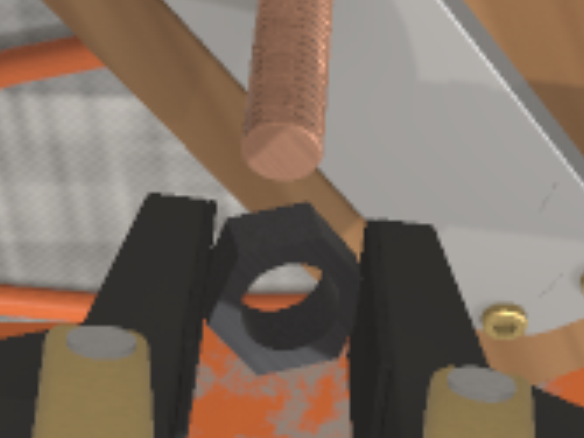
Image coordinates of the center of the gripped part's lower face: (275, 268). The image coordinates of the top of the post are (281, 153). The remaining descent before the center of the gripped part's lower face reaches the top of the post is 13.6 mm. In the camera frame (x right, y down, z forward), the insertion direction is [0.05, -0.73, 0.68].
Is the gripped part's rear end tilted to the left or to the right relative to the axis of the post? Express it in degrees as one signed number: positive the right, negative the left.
14
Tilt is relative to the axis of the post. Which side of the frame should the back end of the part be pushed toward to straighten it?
Left
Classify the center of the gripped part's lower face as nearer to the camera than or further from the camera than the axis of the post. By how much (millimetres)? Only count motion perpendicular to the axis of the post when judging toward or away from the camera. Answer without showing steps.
1 mm further
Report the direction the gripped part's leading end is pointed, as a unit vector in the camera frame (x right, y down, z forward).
[-0.22, -0.49, 0.84]
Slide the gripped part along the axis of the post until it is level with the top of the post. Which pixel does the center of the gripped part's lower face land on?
(284, 163)
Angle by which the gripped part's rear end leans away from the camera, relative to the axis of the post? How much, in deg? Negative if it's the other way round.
-18
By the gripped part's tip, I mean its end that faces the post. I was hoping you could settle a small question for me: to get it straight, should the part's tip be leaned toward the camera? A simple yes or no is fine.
Yes
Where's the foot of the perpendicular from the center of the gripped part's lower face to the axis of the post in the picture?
(272, 258)
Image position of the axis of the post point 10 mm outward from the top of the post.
(275, 230)
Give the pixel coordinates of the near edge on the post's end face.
(284, 124)
